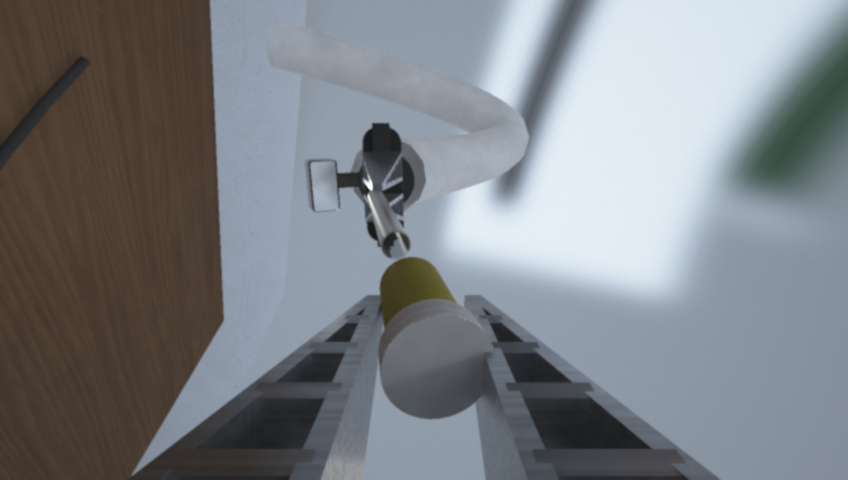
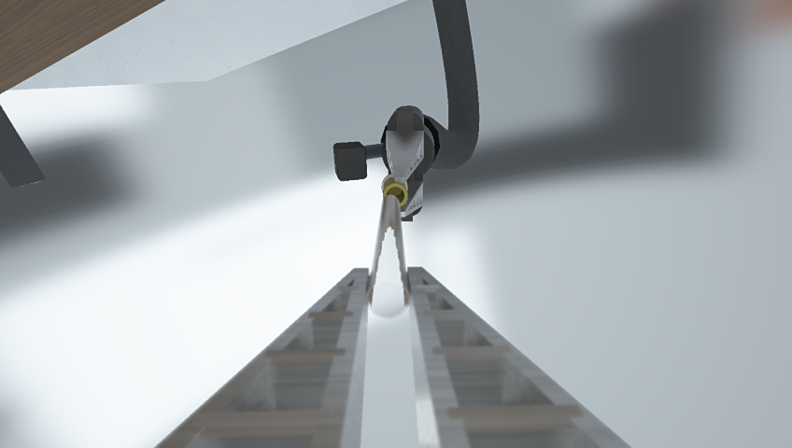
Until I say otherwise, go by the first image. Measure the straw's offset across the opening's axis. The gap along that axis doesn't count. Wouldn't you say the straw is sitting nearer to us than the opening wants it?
Yes
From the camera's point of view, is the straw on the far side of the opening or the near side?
The near side
